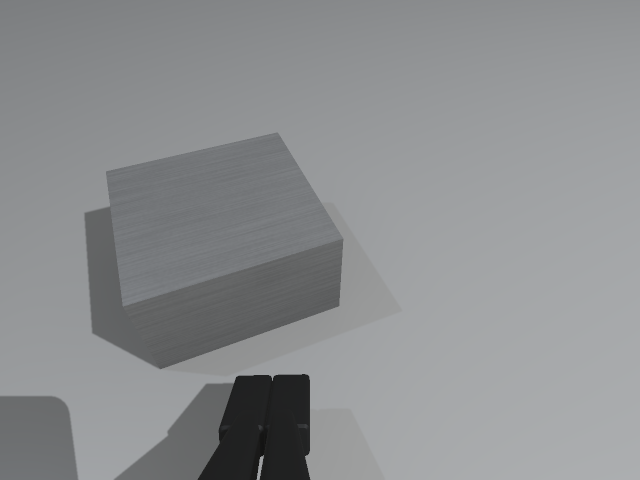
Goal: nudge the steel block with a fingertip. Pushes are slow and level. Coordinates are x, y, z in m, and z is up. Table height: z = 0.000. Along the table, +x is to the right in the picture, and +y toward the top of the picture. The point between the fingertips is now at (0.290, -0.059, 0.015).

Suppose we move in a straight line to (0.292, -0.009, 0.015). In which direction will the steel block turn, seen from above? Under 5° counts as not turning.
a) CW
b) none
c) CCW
c

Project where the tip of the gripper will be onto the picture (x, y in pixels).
(290, 235)

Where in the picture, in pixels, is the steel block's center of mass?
(224, 239)

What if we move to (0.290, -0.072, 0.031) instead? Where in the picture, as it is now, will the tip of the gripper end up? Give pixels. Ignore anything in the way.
(261, 414)

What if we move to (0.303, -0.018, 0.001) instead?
(326, 283)
